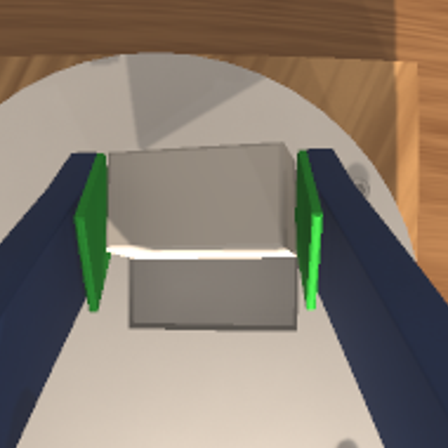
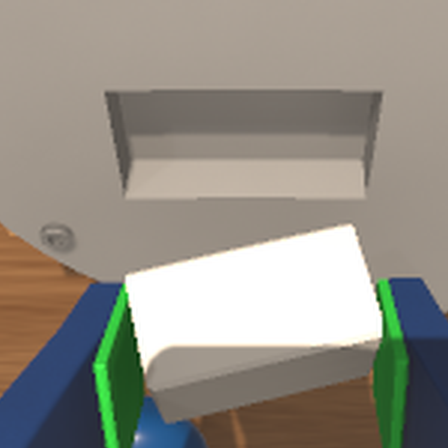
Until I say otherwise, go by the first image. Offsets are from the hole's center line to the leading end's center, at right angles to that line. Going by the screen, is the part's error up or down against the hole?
The error is up on the screen.
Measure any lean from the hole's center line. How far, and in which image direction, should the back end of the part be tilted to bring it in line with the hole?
14° to the right
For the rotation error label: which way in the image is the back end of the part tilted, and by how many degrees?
Left, 14°
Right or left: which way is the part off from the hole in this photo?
It's off to the right.
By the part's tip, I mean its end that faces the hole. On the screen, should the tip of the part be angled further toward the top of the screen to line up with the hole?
Yes
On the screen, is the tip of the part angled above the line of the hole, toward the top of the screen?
No
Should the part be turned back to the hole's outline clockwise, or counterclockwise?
clockwise
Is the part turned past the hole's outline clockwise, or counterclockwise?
counterclockwise
